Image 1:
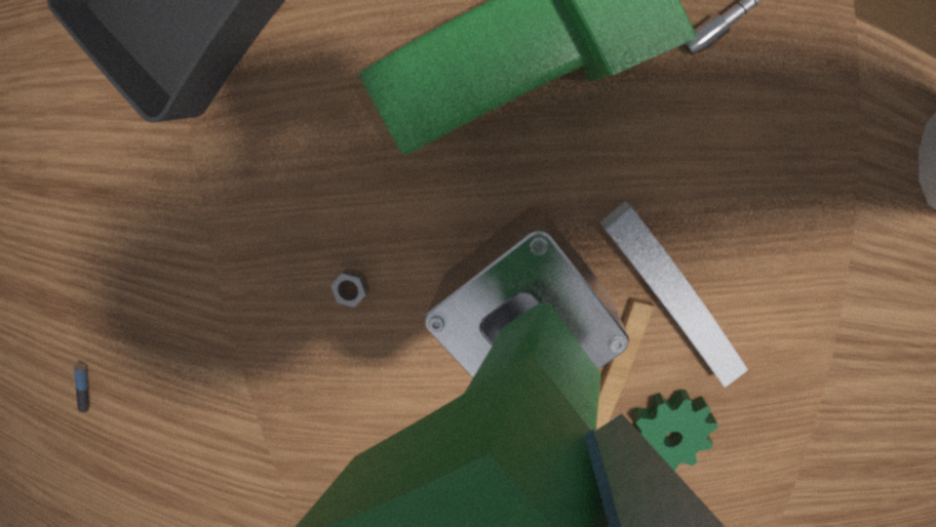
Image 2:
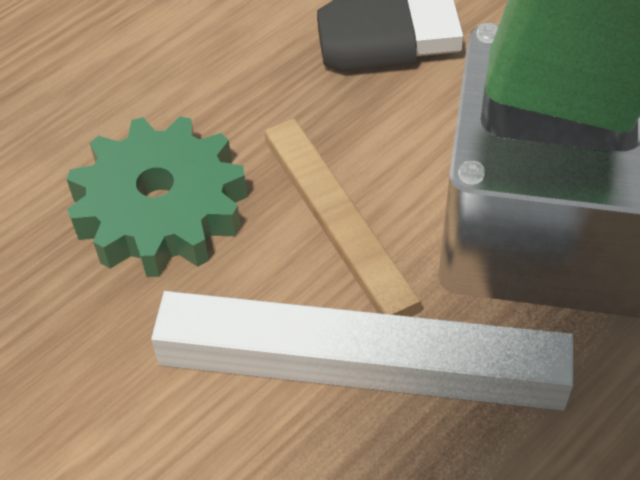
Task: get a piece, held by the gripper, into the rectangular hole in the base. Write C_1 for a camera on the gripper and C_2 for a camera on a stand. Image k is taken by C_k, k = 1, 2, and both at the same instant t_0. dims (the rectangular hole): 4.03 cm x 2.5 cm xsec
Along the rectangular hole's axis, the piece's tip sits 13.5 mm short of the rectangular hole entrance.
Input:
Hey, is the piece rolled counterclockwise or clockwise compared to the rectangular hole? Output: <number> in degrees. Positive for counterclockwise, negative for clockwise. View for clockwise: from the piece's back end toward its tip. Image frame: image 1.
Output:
0
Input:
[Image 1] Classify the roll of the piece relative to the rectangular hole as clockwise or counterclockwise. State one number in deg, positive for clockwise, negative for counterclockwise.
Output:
0
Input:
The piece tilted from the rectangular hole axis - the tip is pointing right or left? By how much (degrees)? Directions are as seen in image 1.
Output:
right, 10°
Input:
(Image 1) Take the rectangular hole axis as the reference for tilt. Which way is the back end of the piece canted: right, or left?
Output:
It's canted left.
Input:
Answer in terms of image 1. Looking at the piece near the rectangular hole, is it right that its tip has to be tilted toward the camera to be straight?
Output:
Yes
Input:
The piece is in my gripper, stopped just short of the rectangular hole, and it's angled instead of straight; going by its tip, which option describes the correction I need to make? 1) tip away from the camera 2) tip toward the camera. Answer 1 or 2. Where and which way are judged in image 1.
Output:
2
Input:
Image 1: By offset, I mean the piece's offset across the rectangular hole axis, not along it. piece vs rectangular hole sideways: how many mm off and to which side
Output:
7.0 mm, right
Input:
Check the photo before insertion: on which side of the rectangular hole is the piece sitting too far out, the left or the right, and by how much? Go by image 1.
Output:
The right, 7.0 mm
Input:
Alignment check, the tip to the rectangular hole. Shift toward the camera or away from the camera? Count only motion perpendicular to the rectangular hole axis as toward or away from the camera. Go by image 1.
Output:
away
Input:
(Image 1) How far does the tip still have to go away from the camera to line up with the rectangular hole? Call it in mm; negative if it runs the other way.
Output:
+1.7
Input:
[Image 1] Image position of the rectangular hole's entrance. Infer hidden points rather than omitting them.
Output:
(532,343)
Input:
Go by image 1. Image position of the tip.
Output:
(551,354)
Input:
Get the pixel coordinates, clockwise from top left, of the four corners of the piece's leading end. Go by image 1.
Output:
(499,331), (545,300), (602,377), (556,404)
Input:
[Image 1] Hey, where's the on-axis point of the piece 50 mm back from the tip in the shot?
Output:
(529,425)
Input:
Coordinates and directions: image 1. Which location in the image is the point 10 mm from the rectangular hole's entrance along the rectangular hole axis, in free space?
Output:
(532,355)
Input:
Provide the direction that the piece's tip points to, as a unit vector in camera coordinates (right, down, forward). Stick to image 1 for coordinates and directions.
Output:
[0.27, -0.24, 0.93]
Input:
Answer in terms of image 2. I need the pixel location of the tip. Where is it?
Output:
(560,88)
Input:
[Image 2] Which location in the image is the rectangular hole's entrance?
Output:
(562,106)
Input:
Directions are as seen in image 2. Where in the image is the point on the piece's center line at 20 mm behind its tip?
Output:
(587,27)
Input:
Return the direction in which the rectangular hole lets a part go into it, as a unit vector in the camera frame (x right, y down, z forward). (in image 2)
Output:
[0.02, 0.58, 0.81]
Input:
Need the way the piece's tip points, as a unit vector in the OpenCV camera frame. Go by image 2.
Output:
[-0.16, 0.63, 0.76]
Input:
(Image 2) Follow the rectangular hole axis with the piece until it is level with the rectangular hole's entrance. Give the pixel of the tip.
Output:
(552,124)
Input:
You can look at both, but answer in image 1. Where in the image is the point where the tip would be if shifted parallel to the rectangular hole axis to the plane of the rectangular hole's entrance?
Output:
(549,338)
